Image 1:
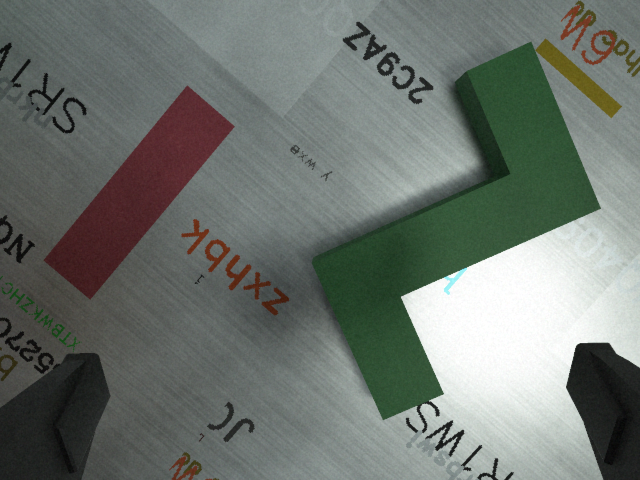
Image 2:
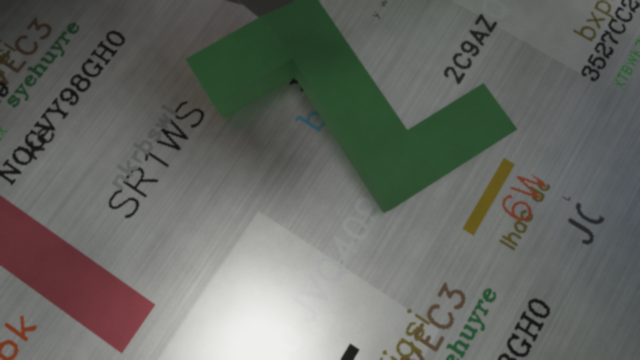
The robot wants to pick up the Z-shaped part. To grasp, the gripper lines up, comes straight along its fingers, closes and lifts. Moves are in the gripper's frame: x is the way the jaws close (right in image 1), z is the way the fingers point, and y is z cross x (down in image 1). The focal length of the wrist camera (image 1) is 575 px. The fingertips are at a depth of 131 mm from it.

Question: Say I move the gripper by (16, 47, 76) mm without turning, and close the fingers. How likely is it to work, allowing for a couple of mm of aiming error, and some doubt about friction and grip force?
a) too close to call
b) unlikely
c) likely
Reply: a

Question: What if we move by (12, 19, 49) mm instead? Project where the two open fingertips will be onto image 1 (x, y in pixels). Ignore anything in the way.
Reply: (205, 311) and (538, 303)

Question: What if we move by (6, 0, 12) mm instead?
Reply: (147, 341) and (577, 332)
